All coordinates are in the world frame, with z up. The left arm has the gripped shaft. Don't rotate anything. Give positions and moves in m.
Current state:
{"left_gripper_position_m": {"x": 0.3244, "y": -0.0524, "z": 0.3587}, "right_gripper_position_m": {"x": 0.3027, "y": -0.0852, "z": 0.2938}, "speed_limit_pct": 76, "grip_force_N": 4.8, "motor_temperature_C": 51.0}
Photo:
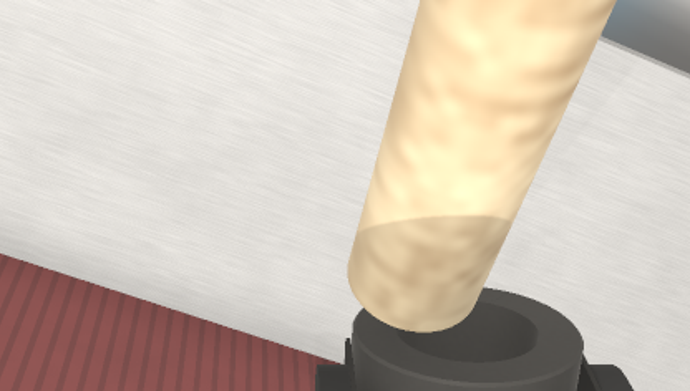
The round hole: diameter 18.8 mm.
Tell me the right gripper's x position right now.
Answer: 0.3027

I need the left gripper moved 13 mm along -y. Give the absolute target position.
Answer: {"x": 0.3244, "y": -0.0654, "z": 0.3587}
